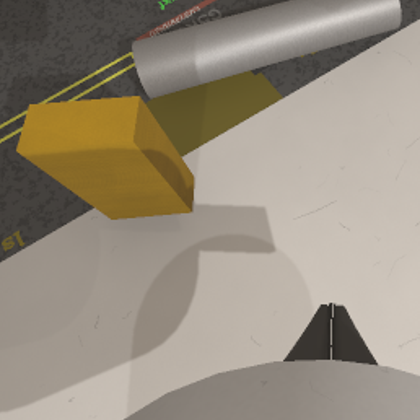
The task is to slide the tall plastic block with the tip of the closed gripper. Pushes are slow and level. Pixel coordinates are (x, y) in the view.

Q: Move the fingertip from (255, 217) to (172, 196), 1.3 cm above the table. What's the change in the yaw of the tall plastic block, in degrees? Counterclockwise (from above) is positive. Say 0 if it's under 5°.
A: 0
